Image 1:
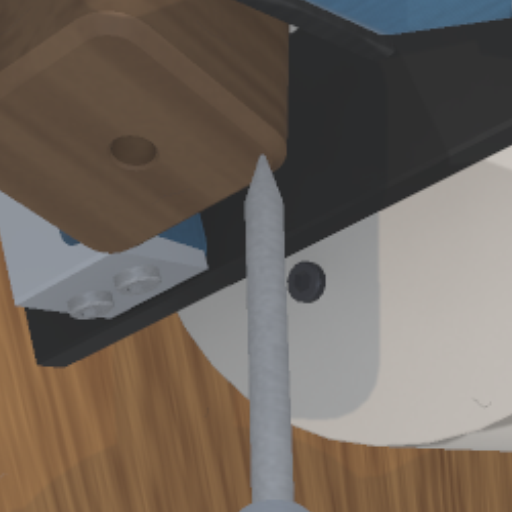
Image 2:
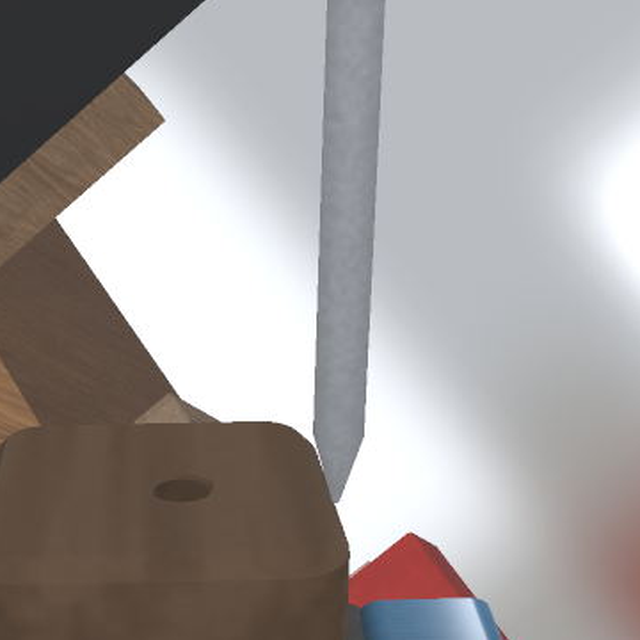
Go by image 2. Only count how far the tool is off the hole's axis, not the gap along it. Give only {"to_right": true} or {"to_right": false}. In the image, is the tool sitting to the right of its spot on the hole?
{"to_right": true}
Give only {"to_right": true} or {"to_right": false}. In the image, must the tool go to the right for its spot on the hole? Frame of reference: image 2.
{"to_right": false}
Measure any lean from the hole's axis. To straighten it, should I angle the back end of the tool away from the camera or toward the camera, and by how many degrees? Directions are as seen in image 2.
Away from the camera, 4 degrees
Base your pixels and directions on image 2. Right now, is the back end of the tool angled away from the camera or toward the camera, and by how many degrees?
Toward the camera, 4 degrees
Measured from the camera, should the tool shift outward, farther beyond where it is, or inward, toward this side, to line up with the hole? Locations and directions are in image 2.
Outward
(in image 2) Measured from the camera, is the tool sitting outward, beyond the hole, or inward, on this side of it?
Inward
